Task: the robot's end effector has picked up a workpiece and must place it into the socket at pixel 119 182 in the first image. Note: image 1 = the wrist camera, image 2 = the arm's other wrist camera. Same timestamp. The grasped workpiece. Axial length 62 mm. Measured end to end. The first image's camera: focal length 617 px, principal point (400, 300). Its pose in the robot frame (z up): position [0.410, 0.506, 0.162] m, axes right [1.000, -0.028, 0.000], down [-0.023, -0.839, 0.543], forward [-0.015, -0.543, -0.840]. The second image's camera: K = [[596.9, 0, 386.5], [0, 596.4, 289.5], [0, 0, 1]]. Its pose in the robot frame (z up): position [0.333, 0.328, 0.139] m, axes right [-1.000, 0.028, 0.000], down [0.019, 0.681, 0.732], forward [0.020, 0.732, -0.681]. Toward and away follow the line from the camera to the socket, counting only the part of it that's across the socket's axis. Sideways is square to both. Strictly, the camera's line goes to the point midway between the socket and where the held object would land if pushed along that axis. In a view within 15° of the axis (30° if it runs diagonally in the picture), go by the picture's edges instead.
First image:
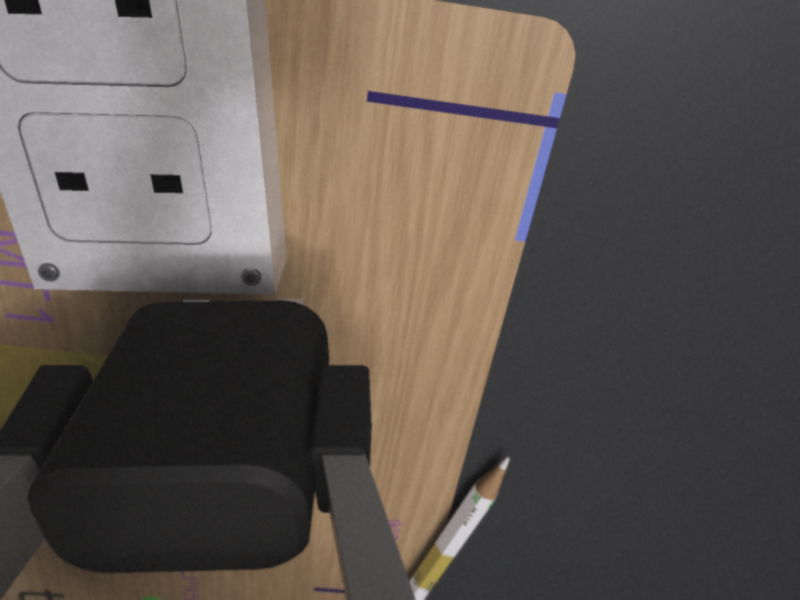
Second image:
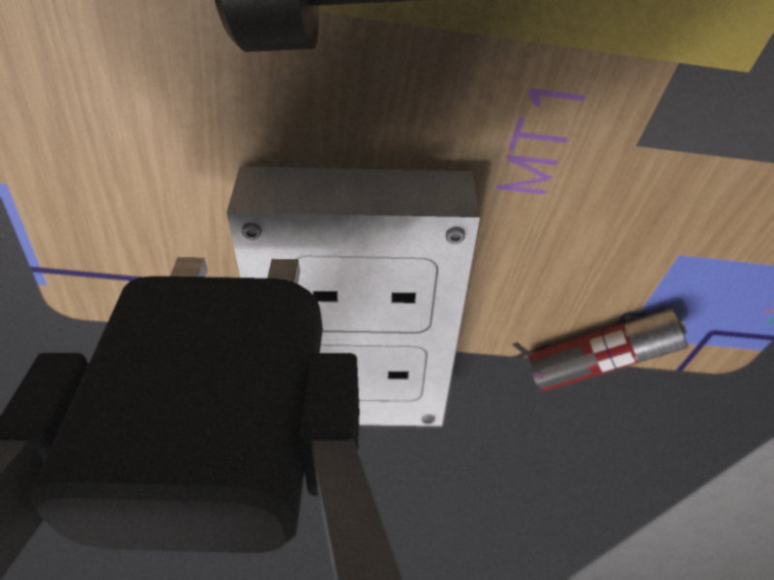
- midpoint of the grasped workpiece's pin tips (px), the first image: (245, 305)
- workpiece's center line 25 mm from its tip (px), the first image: (222, 373)
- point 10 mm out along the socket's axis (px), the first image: (102, 200)
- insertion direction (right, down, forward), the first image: [0.00, -0.54, 0.84]
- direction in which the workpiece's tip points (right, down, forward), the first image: [-0.03, -0.55, 0.84]
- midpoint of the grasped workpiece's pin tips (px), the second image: (239, 262)
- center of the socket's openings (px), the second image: (364, 297)
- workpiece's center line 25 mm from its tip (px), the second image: (216, 347)
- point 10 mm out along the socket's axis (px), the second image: (363, 324)
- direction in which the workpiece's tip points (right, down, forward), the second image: [0.03, -0.73, 0.68]
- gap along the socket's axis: 12.6 mm
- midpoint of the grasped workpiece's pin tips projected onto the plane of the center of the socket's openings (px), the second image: (248, 227)
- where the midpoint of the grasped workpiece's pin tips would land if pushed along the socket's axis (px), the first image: (255, 278)
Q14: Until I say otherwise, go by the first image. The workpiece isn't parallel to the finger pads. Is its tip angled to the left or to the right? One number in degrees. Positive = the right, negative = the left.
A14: -2
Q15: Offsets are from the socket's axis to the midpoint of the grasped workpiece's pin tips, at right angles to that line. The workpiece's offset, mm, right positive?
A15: 38.3 mm
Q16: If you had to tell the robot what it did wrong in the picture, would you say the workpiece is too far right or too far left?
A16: I'd say it's too far right.
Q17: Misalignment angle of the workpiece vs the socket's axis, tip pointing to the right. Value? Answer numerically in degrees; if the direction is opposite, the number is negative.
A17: -1
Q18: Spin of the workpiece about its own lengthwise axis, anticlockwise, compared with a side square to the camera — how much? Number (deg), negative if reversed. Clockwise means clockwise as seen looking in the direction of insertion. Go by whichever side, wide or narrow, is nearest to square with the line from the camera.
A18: 22
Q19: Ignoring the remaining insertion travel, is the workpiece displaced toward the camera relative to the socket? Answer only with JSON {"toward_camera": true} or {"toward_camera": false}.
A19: {"toward_camera": false}
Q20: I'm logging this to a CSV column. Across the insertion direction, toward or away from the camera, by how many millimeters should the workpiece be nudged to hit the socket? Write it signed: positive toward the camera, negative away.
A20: 3.7
